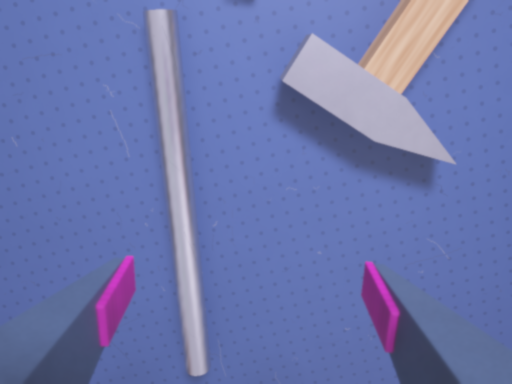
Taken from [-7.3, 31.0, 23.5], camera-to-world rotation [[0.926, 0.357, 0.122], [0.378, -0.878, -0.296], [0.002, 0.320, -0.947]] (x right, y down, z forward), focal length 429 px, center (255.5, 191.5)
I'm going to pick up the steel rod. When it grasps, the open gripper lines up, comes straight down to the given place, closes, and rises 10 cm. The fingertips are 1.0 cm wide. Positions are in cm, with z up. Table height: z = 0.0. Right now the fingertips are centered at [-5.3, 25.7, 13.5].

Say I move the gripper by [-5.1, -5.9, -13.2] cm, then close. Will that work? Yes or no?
No

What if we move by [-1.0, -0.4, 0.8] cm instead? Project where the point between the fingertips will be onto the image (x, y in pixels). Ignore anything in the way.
[202, 293]

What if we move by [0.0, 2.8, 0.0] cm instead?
[292, 181]

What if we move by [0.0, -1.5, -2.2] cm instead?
[232, 278]

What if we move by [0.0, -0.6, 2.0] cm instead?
[237, 344]

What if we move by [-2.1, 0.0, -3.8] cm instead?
[192, 198]

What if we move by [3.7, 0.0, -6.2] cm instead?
[334, 229]

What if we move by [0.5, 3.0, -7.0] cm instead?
[290, 129]

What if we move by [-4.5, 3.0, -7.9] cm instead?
[175, 79]
